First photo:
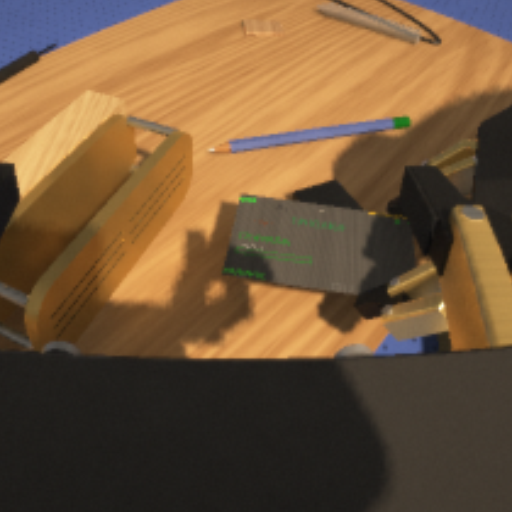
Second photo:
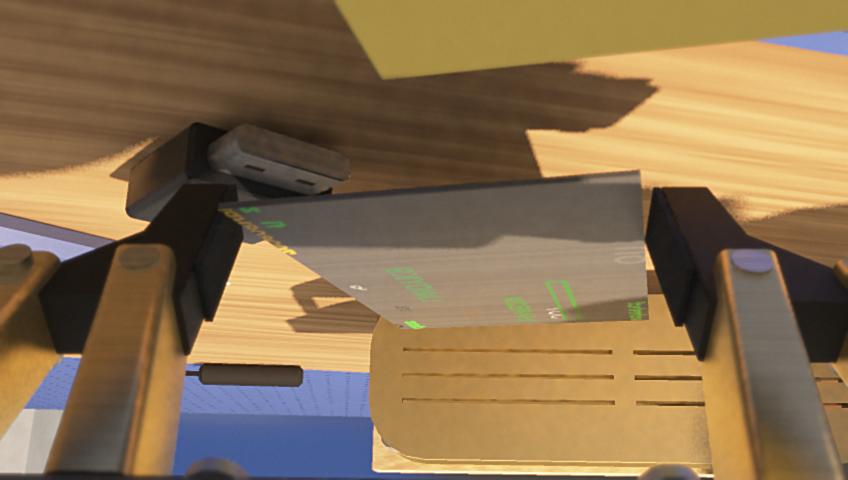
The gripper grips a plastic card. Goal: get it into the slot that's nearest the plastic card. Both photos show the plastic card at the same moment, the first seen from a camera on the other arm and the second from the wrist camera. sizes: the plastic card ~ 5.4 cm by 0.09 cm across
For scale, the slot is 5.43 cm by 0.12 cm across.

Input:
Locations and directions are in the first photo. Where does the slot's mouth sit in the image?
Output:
(160, 207)
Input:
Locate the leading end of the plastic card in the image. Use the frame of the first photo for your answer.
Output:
(232, 231)
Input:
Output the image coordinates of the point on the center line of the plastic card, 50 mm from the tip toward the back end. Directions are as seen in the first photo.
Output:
(339, 246)
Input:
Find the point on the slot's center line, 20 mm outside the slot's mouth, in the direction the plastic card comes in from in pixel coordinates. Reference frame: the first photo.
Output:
(198, 219)
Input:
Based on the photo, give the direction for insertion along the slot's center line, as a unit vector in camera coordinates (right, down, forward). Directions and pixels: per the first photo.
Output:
[-0.90, -0.29, 0.32]
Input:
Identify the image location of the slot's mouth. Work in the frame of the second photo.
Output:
(507, 350)
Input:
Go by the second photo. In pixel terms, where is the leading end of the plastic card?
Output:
(520, 322)
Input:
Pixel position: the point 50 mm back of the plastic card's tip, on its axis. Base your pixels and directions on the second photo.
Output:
(474, 264)
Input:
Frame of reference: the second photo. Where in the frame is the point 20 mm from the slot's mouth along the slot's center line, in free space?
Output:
(513, 337)
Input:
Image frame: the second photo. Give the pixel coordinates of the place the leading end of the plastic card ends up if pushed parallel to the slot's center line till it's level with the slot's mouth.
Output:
(507, 351)
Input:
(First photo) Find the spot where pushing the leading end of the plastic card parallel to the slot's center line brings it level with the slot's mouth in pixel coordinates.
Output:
(160, 207)
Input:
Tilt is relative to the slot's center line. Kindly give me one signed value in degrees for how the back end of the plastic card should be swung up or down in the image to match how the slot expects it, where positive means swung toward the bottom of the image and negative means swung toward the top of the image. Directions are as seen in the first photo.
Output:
+10°
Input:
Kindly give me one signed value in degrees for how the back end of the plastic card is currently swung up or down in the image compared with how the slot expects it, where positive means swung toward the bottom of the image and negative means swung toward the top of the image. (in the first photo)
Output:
-10°
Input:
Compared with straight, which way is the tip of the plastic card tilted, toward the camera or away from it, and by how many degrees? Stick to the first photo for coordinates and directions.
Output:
Toward the camera, 10°
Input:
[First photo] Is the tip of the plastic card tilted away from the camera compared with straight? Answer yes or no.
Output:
no
